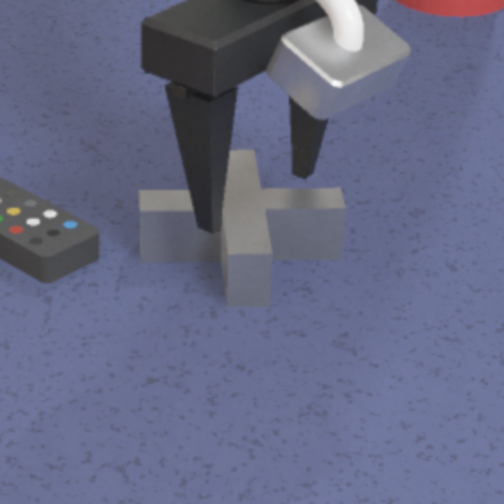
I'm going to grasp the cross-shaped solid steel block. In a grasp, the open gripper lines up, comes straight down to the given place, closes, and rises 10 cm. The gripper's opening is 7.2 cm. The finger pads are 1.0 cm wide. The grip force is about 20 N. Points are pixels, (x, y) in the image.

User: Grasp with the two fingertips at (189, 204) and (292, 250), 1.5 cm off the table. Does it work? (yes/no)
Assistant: yes
